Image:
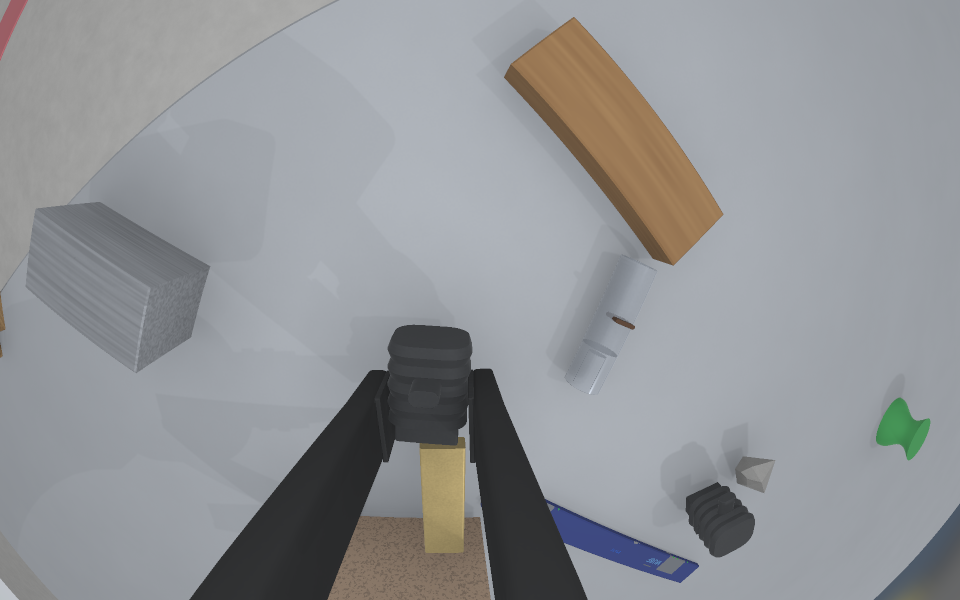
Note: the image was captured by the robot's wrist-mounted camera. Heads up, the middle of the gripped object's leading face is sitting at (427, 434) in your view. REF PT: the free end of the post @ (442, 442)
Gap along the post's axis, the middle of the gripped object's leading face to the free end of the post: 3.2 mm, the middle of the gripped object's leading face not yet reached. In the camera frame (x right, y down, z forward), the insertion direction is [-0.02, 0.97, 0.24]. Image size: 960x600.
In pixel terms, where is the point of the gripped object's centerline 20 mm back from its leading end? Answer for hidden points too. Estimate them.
(429, 379)
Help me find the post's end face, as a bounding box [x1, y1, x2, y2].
[419, 436, 465, 448]
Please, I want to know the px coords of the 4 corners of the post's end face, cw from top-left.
(420, 437), (464, 436), (465, 448), (419, 448)
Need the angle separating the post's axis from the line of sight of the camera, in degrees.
57
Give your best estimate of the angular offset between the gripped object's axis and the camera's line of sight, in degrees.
58
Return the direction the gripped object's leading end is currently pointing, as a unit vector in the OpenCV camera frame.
[-0.07, 0.97, 0.24]
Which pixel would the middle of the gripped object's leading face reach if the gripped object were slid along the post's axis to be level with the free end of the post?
(427, 442)
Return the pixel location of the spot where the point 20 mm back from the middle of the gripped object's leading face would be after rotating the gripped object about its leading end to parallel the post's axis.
(426, 379)
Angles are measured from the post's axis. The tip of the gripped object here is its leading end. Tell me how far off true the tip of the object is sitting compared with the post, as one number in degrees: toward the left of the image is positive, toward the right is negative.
3°
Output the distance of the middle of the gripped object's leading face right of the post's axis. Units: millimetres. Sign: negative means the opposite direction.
-4.8
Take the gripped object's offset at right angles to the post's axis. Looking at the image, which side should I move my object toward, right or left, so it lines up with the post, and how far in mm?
Right, 4.8 mm
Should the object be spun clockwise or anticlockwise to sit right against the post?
anticlockwise
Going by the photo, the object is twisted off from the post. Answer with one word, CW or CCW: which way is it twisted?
CW
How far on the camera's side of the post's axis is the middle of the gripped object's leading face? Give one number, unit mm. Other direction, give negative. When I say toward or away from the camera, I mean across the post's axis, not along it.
-0.5
